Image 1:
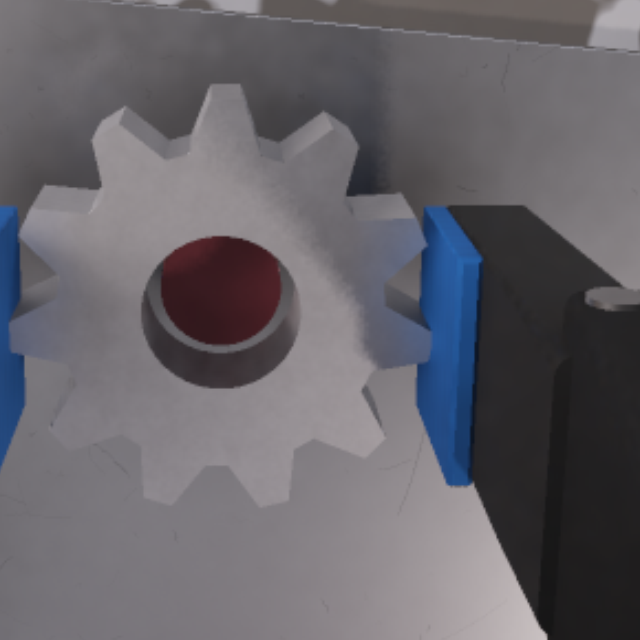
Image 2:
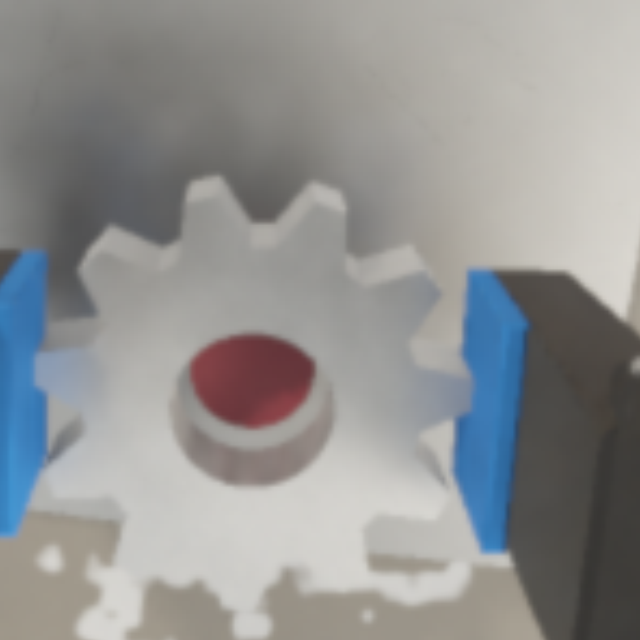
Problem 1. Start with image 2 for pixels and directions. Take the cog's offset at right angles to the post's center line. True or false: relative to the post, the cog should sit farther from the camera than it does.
False
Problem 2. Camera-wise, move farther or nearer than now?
Nearer
